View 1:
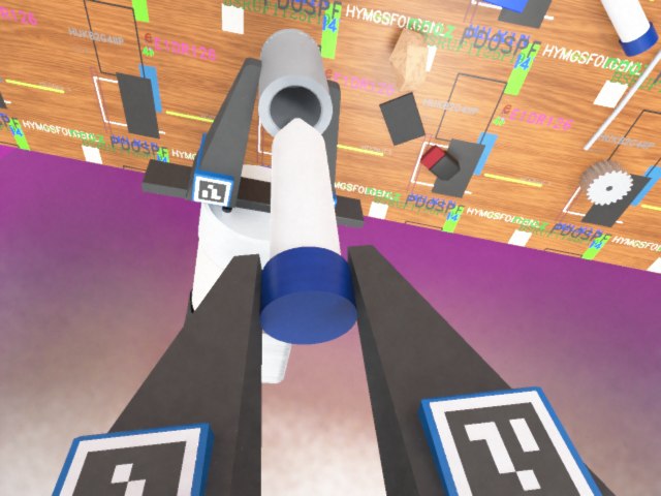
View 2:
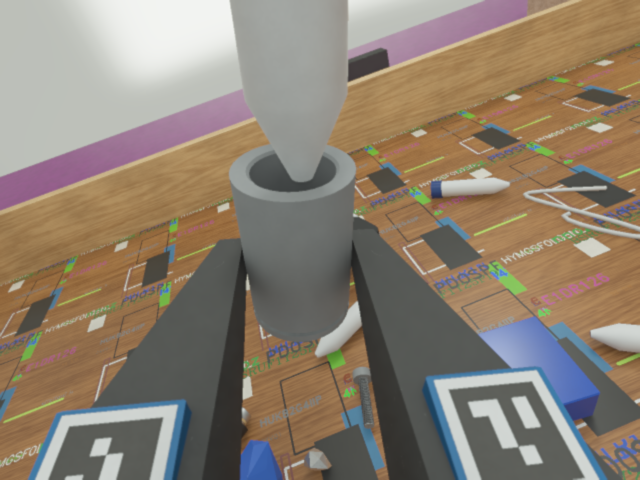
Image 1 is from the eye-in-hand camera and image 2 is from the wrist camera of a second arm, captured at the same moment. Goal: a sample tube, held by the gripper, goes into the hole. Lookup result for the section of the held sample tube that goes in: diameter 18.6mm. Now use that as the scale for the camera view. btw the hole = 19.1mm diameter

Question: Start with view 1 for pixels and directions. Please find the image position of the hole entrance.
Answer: (295, 111)
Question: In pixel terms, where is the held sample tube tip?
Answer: (297, 123)
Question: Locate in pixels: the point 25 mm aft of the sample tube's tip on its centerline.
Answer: (299, 162)
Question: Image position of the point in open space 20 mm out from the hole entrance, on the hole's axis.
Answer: (298, 141)
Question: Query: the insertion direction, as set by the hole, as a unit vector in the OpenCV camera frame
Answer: [-0.11, -0.74, 0.66]
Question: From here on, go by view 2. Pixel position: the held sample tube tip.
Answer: (302, 176)
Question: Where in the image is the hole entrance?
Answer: (292, 167)
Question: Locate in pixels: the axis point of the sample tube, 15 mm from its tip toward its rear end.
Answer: (296, 103)
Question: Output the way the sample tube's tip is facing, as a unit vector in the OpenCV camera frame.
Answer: [0.04, 0.78, 0.62]
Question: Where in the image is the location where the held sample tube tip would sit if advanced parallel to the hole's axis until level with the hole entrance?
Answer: (302, 177)
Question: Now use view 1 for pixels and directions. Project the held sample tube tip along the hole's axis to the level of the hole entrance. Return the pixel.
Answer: (297, 123)
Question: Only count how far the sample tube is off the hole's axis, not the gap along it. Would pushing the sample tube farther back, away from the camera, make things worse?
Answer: Yes
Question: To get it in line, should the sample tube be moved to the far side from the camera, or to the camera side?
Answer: To the camera side, 5 mm.
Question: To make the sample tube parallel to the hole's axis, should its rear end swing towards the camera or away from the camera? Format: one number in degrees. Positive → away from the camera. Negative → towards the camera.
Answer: 1
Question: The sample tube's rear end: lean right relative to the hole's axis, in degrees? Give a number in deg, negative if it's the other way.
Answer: -1
